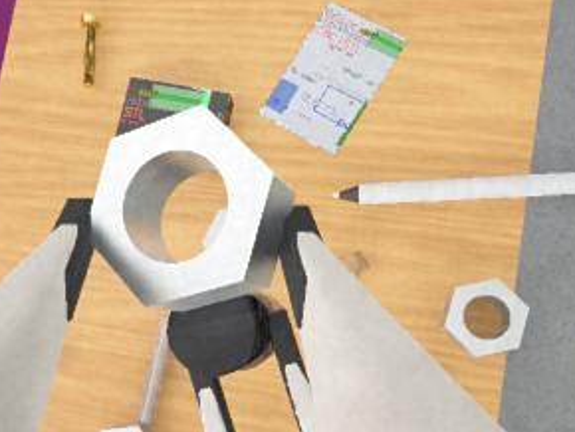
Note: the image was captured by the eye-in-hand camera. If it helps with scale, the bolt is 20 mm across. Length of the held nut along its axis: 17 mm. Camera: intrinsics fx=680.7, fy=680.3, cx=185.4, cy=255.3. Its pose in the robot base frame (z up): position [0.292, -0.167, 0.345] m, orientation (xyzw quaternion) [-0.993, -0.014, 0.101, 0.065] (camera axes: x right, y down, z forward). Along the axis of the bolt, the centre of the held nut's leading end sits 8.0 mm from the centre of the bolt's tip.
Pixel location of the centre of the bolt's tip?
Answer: (211,330)

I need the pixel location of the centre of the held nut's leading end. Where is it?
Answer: (207,222)

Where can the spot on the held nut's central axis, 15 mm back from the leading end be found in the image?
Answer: (178,208)

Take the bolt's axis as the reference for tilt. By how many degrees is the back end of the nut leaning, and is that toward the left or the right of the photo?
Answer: 12°, toward the left.

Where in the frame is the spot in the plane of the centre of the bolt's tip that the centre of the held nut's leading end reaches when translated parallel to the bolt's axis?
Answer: (213,227)

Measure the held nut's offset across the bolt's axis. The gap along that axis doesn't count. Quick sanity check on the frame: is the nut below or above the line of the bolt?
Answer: Above

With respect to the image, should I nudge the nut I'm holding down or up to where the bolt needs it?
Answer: down

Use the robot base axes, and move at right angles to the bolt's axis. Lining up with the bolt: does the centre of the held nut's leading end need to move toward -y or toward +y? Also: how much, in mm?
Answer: -y, 21 mm

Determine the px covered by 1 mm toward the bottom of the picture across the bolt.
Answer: 4.9

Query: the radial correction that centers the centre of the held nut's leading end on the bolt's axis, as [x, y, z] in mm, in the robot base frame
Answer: [0.1, -21.4, -0.9]

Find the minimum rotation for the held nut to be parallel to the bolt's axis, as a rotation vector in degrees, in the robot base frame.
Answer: [2, 12, 0]

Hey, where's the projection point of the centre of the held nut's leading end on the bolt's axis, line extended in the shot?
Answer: (205,330)

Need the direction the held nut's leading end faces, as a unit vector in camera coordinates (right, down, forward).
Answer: [0.38, 0.12, 0.92]

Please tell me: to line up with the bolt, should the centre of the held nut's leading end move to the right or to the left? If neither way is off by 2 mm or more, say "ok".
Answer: ok

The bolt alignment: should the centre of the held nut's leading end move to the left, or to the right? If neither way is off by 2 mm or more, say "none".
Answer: none

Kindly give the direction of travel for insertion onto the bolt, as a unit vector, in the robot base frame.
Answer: [-0.01, 0.04, -1.00]

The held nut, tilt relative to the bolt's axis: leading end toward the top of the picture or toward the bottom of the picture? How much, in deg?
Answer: Down, 2°

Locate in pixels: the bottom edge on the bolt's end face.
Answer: (211,374)
